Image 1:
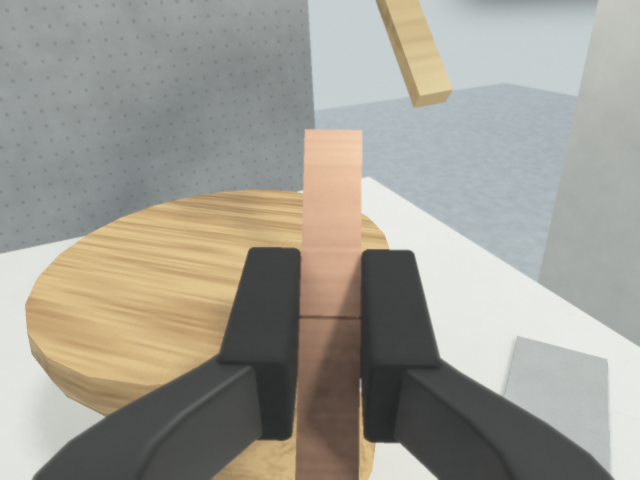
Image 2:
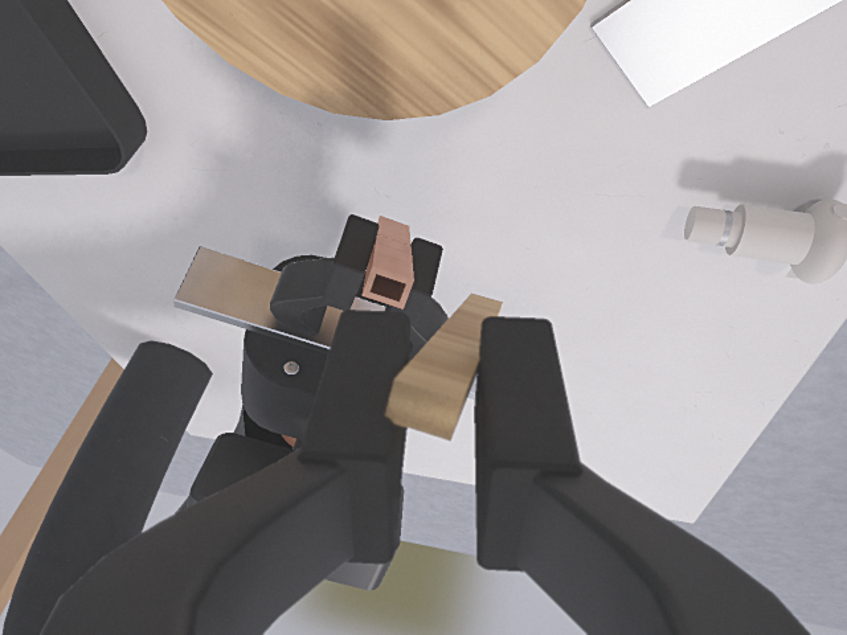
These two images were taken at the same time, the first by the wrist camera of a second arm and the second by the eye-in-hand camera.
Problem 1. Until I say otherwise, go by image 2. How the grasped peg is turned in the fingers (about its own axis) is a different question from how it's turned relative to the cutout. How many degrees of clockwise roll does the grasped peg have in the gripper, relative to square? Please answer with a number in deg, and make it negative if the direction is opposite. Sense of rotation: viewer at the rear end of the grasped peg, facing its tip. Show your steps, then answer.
Across its tip, its midline runs from (468, 302) to (500, 311)
Square in the fingers, that would run from (468, 306) to (500, 308)
So it's rolled about 12° clockwise
Final answer: 12
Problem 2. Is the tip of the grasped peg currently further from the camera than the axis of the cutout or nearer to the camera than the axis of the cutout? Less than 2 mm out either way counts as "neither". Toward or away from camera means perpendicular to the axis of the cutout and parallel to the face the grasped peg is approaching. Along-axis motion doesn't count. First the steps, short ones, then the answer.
Image 2: tip at (484, 307), cutout at (387, 288)
Image 1: tip at (433, 99), cutout at (333, 137)
Let g be the gap along the axis, d the offset away from image 2's camera, and s the offset to the right in image 2
s ≈ 20.9 mm
In image 2 it looks 3.1 mm out along the axis: 0.31 g + 0.92 d - 0.23 s = 3.1
In image 1 it looks 8.1 mm out along the axis: 0.93 g + 0.31 d - 0.18 s = 8.1
Solving: g = 11.1 mm, d = 4.8 mm
Final answer: Further
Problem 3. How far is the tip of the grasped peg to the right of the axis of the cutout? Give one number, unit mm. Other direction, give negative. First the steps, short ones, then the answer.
Tip at (484, 307), cutout at (387, 288)
Gap along the axis ≈ 11.2 mm
Pushed straight in, it lands at (477, 291)
Its miss has a component of 88.0 px to the right
Scale that way ≈ 4.2 px/mm
Offset = 88.0 / 4.2 = 21.0 mm
Final answer: 21.0
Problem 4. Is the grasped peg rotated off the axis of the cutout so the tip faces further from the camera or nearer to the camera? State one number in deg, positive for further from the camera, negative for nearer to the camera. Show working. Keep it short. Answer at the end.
Tip at (484, 307)
50 mm back along its center line: (453, 358)
If it were straight, that would be at (532, 425)
The difference has a component of 71.9 px nearer to the camera
At about 6.26 px/mm, that's 71.9 / 6.26 = 11.5 mm
Its rear end leans asin(11.5 / 50) = 13° that way, so its tip points further from the camera
Final answer: 13
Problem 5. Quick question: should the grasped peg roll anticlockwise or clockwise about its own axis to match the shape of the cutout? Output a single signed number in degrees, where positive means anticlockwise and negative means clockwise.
-6
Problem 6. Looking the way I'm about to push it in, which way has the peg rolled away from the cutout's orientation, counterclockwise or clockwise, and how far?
Counterclockwise, 6°.
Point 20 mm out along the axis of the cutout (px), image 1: (335, 40)
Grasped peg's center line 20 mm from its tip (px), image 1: (404, 20)
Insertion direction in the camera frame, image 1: [-0.02, 0.99, -0.15]
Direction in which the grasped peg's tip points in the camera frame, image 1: [0.26, 0.93, -0.25]
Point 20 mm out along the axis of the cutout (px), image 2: (386, 318)
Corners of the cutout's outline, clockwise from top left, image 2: (376, 273), (406, 283), (399, 302), (369, 292)
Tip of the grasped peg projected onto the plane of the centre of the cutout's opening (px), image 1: (433, 151)
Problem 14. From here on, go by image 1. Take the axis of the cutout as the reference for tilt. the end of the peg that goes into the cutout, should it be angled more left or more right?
left
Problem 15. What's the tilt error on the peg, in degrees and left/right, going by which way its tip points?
17° right
